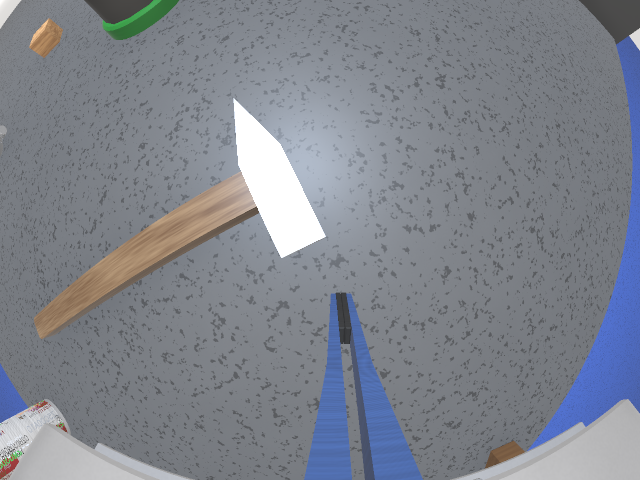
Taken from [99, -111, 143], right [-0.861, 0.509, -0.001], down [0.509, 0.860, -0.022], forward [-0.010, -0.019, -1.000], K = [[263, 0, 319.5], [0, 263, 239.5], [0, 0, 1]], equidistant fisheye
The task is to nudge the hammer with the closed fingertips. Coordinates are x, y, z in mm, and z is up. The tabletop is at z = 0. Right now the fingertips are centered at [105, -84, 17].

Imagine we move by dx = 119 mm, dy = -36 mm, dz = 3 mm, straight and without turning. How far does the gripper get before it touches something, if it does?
All the way

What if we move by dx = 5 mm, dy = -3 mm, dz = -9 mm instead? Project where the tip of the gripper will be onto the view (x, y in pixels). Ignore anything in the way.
[328, 296]

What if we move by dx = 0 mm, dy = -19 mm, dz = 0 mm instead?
[320, 267]
